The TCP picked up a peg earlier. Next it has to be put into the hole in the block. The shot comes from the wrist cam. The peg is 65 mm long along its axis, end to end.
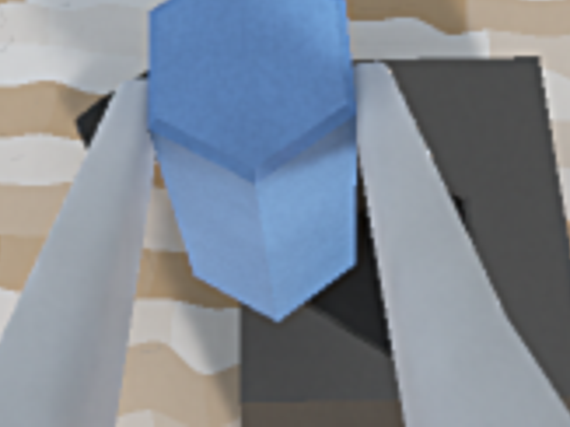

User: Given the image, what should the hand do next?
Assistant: Tilt the peg's tail end 3° right, pivoting on its leading end. Roll it 2° clockwise, as seen from its tail end. Shift the peg 0.0190 m right and 0.0065 m to the far side. Then guide it straight in.
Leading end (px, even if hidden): (272, 222)
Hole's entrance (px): (388, 248)
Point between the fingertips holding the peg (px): (254, 97)
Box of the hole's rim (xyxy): [306, 157, 473, 347]
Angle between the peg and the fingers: 42°
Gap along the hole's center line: 0.0246 m
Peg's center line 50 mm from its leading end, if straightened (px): (273, 99)
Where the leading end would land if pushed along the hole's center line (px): (271, 268)
